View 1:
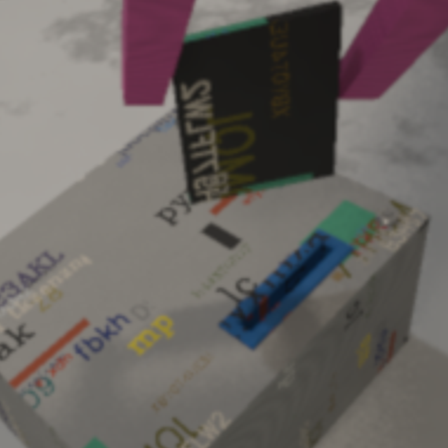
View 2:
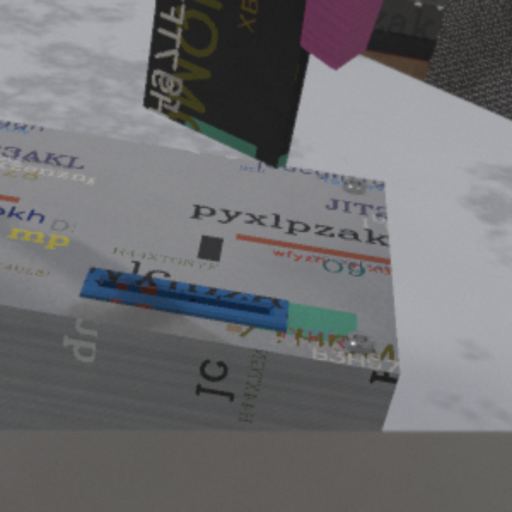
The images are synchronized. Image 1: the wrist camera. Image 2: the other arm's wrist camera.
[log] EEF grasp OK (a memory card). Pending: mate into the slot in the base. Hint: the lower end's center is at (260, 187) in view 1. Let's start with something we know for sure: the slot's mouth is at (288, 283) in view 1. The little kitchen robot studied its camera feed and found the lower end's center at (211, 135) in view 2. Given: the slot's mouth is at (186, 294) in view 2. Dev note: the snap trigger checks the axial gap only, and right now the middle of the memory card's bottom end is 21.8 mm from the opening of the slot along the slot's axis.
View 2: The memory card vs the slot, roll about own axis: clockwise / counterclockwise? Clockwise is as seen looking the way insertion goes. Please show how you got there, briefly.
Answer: Across its lower end, its midline runs from (147, 105) to (281, 167)
Matched to the slot, that would run from (124, 121) to (300, 149)
So it's rolled about 36° clockwise
So: clockwise
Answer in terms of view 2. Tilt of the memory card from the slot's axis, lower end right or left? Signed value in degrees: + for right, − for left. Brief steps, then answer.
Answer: Lower end at (211, 135)
10 mm back along its center line: (224, 61)
If it were straight, that would be at (224, 61)
The difference has a component of 0.0 px left
At about 7.75 px/mm, that's 0.0 / 7.75 = 0.0 mm
Its top leans asin(0.0 / 10) = 0° that way
So: 0
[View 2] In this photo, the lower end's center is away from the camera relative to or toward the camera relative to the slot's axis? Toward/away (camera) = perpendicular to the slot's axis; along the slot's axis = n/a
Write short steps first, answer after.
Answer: View 2: lower end at (211, 135), slot at (186, 294)
View 1: lower end at (260, 187), slot at (288, 283)
Let g be the gap along the axis, d the offset away from view 2's camera, and s the offset to the right in view 2
s ≈ -0.1 mm
In view 2 it looks 21.5 mm out along the axis: 0.87 g + 0.49 d = 21.5
In view 1 it looks -4.3 mm across the axis (right is positive): -0.82 d + 0.58 s = -4.3
Solving: g = 21.8 mm, d = 5.2 mm
So: away
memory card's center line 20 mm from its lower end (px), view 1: (256, 91)
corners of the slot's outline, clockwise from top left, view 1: (239, 321), (322, 241), (334, 247), (250, 329)
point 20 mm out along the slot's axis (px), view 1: (287, 207)
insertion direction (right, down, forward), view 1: [0.23, 0.74, 0.64]
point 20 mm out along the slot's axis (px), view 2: (207, 163)
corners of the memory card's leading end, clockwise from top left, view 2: (142, 107), (152, 104), (286, 166), (276, 169)
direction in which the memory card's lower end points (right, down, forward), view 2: [-0.09, 0.78, 0.62]
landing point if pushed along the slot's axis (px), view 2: (188, 277)
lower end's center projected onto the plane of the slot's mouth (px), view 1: (263, 270)
